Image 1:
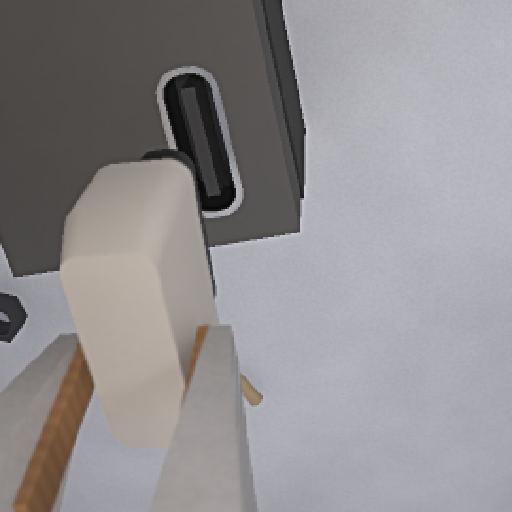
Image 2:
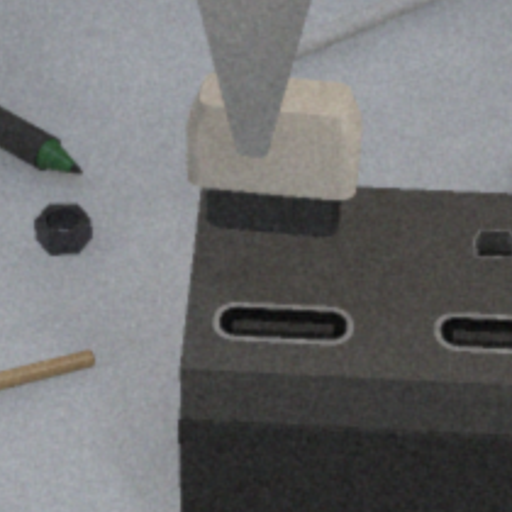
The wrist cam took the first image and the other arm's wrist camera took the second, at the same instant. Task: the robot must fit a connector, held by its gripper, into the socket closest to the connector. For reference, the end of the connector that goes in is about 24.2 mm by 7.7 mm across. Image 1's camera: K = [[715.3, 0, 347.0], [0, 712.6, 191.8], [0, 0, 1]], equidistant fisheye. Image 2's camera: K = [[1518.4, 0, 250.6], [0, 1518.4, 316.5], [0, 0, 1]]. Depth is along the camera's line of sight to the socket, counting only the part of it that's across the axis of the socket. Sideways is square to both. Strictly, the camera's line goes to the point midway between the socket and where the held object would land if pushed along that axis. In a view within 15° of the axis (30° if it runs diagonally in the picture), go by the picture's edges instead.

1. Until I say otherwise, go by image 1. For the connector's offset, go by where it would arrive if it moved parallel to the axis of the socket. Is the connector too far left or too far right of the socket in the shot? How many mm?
Right, 1.6 mm

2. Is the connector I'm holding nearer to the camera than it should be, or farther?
It's farther than it should be.

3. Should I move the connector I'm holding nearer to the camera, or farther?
I should move it nearer.

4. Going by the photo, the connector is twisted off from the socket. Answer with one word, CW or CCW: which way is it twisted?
CW

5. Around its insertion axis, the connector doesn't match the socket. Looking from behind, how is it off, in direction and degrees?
Clockwise by 5.2°

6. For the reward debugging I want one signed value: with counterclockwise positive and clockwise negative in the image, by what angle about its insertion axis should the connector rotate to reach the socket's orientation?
5.2°
